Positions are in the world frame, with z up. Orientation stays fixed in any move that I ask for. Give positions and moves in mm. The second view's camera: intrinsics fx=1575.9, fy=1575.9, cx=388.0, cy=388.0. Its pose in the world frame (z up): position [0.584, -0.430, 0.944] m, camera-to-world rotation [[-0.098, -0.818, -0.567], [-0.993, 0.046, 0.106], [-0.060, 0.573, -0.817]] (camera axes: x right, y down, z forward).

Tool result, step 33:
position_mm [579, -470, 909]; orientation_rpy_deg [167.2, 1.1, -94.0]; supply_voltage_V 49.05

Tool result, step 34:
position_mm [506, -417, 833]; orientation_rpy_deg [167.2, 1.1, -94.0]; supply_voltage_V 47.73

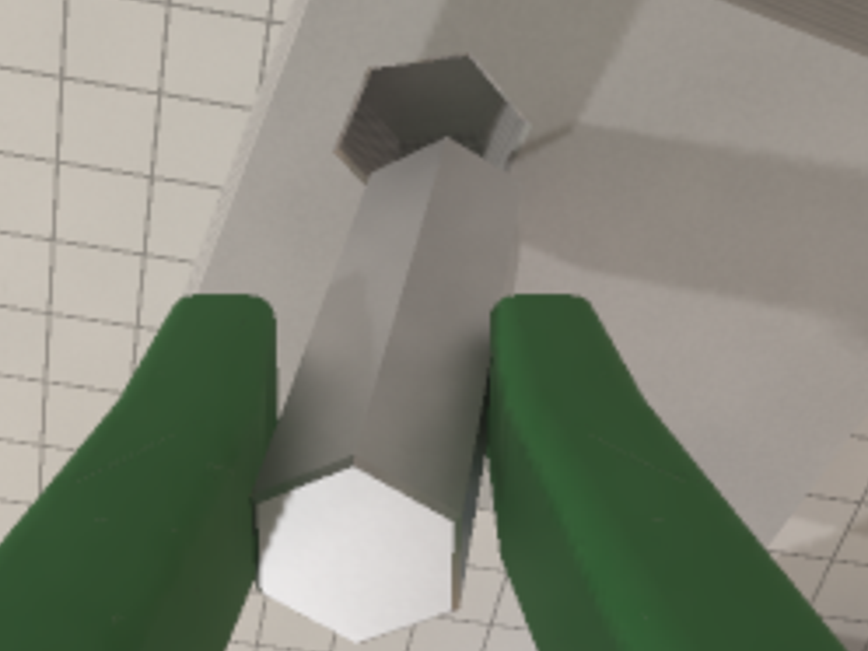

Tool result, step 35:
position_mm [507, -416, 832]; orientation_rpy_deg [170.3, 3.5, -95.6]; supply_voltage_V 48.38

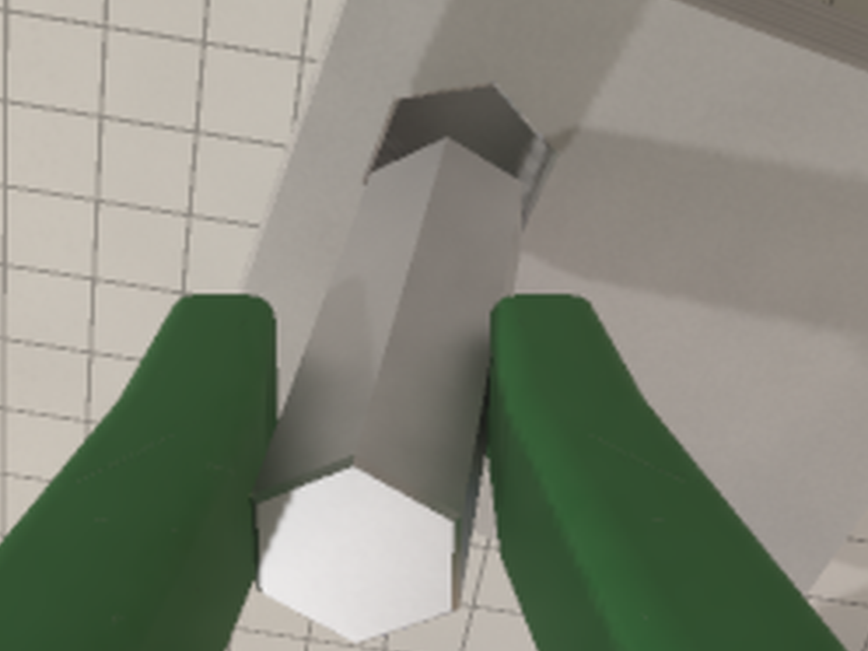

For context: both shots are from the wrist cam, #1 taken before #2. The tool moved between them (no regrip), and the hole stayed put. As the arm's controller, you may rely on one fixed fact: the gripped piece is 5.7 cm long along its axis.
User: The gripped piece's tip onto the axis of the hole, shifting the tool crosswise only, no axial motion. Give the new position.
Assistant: [508, -417, 832]

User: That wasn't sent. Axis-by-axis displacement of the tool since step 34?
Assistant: [1, 1, -1]
